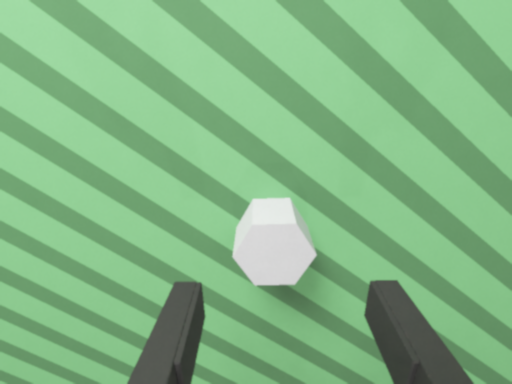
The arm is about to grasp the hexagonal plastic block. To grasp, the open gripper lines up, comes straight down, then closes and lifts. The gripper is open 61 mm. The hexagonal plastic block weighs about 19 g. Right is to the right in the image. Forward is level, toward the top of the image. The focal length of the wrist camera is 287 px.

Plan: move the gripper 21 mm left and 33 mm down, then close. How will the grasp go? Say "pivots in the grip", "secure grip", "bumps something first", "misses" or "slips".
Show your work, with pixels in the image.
Open fingertips: (172, 249) and (299, 248)
Their height above the table: 11 mm
Way in: a finger hits the hexagonal plastic block at (304, 271).
Answer: bumps something first

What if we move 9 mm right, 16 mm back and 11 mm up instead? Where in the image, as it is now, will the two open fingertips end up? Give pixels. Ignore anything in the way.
(226, 356) and (396, 355)

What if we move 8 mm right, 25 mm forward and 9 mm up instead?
(219, 258) and (414, 256)

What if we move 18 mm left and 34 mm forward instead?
(143, 220) and (327, 218)
